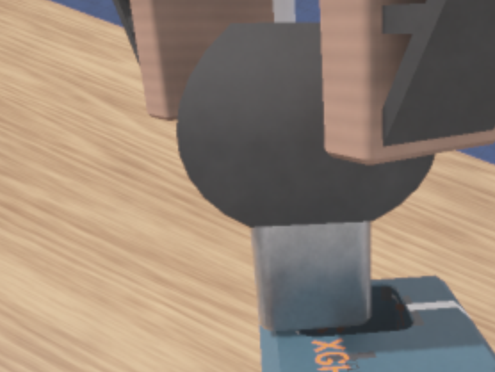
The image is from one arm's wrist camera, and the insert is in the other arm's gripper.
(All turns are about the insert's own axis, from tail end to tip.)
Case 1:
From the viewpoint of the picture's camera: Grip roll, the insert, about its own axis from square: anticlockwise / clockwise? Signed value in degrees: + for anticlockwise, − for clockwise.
-31.4

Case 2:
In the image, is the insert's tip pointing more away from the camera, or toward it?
away
